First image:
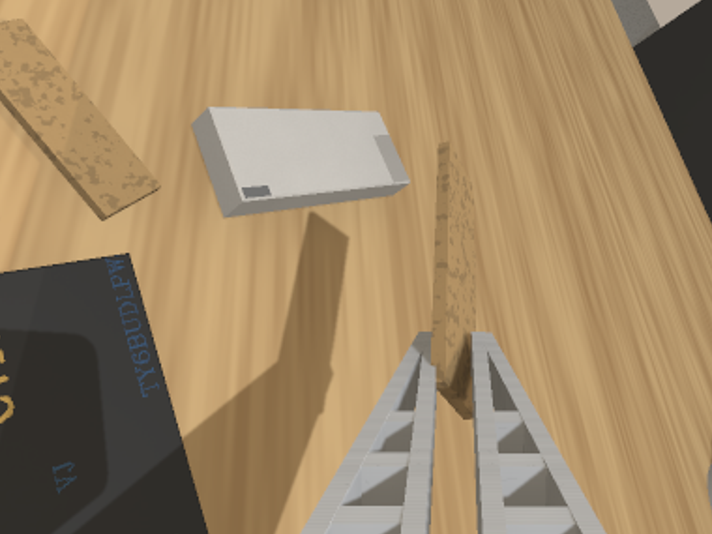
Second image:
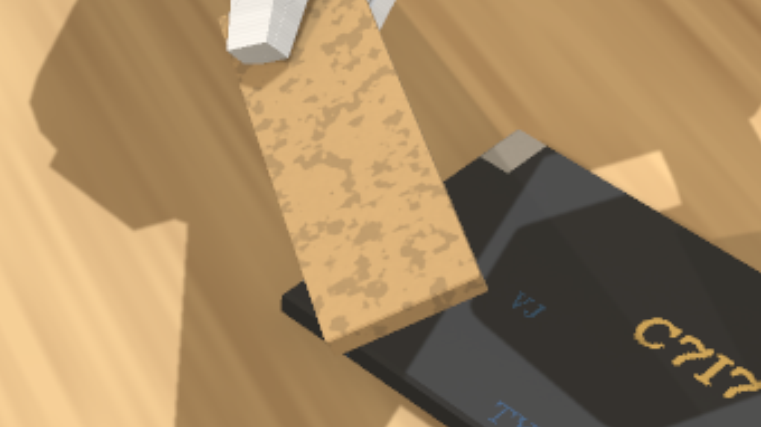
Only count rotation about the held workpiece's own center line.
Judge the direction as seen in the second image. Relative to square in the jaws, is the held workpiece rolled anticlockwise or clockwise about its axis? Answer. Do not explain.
Clockwise
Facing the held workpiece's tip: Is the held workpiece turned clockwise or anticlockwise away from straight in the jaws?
Clockwise
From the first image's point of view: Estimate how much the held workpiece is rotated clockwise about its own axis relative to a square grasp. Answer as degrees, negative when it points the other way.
-20
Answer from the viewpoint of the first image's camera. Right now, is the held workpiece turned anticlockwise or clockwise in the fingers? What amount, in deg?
Anticlockwise, 20 deg
